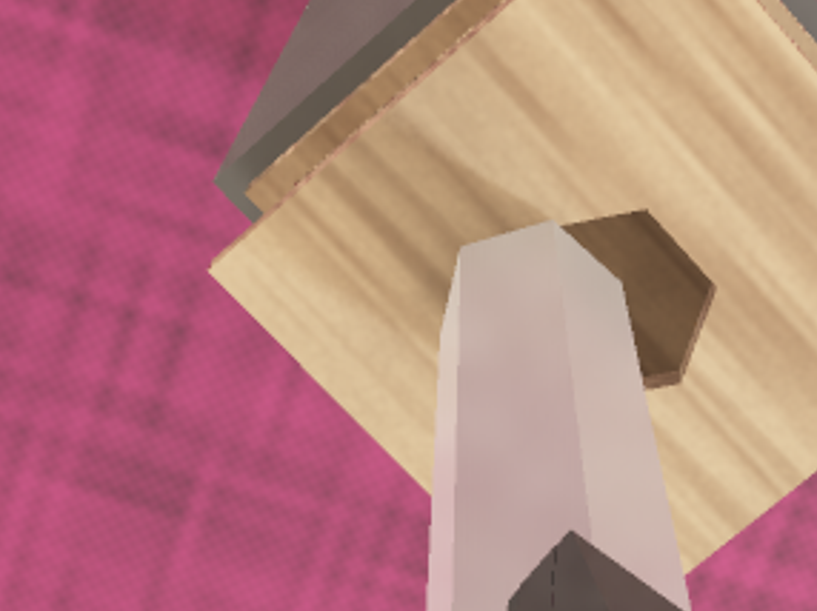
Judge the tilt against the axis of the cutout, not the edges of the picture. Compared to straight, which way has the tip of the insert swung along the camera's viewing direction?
Away from the camera

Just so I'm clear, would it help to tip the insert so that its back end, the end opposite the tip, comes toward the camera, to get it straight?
No

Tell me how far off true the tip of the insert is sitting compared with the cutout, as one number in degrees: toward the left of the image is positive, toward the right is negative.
2°

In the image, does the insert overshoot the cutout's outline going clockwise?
No.

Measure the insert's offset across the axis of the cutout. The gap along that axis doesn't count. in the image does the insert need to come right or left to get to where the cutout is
right

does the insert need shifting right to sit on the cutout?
yes

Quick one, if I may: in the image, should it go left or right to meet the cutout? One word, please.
right
